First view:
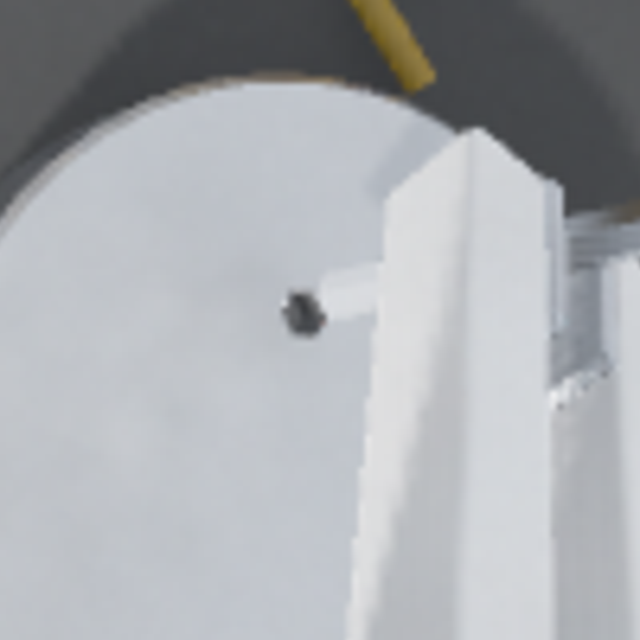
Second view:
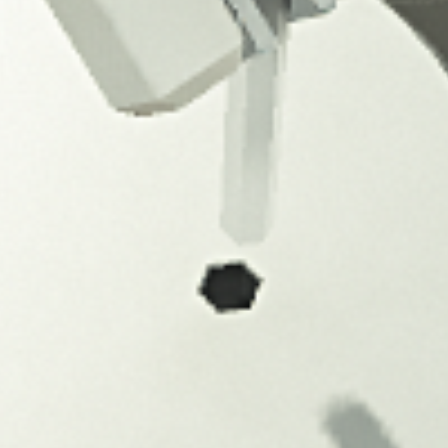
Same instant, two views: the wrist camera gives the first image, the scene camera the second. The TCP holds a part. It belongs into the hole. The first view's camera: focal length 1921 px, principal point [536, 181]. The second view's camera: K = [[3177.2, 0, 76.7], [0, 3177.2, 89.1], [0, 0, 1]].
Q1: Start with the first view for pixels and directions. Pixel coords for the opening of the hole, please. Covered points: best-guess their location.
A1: [306, 312]
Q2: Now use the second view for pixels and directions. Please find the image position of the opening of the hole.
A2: [230, 286]
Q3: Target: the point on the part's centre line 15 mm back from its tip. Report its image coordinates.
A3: [251, 144]
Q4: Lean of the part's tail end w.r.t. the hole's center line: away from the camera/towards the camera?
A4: towards
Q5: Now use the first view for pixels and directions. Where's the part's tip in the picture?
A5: [334, 295]
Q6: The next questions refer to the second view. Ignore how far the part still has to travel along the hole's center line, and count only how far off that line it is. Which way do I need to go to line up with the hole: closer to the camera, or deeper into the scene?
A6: Closer to the camera.
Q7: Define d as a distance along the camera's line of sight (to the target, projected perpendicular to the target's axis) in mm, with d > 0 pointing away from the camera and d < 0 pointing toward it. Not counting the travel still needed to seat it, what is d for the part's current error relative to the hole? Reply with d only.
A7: 1.2
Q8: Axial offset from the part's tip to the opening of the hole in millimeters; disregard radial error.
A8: 9.5 mm
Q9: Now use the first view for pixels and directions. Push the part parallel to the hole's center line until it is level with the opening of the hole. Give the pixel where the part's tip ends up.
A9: [293, 301]
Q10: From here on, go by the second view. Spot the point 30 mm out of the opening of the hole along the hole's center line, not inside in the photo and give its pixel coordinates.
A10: [229, 116]
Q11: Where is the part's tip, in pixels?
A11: [247, 224]
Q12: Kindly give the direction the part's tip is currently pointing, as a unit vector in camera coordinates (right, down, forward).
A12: [0.02, 0.53, 0.85]
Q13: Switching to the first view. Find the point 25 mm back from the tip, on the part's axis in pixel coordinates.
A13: [463, 267]
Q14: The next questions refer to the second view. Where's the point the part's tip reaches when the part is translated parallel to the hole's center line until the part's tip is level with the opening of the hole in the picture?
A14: [247, 275]
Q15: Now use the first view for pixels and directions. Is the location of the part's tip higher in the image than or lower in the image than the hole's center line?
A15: higher
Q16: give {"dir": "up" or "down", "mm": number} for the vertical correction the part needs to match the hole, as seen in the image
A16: {"dir": "down", "mm": 1.4}
